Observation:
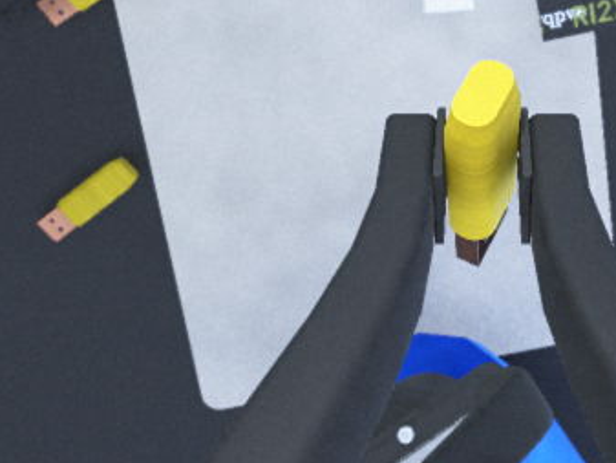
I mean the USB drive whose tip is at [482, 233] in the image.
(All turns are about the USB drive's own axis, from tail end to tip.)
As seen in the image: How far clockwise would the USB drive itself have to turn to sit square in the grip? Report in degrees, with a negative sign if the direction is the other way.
-26
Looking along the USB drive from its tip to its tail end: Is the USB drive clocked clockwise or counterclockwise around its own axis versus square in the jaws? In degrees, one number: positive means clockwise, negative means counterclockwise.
-26
